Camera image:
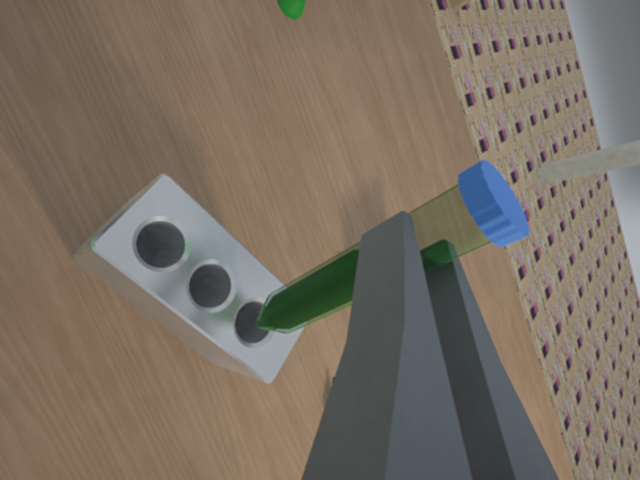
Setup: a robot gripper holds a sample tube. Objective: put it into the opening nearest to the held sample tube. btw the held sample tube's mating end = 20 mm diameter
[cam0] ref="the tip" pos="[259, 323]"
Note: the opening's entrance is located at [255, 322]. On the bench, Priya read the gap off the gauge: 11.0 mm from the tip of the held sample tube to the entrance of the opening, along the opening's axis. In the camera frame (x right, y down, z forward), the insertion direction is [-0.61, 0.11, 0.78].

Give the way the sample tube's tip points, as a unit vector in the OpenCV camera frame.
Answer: [-0.66, 0.43, 0.61]
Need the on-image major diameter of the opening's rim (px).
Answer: 43 px
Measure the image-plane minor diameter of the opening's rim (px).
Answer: 36 px
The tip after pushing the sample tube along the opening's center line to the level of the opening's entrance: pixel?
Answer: [248, 322]
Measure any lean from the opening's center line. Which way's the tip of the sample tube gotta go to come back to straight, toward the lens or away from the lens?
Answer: Away
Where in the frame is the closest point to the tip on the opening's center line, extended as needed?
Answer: [267, 323]
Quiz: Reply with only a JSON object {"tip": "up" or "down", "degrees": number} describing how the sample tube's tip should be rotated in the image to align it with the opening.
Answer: {"tip": "up", "degrees": 21}
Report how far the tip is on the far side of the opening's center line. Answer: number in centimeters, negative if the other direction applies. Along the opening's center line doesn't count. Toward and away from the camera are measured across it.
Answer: -0.40
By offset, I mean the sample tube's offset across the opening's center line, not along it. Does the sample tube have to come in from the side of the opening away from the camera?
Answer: No
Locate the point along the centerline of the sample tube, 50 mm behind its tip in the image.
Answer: [331, 286]
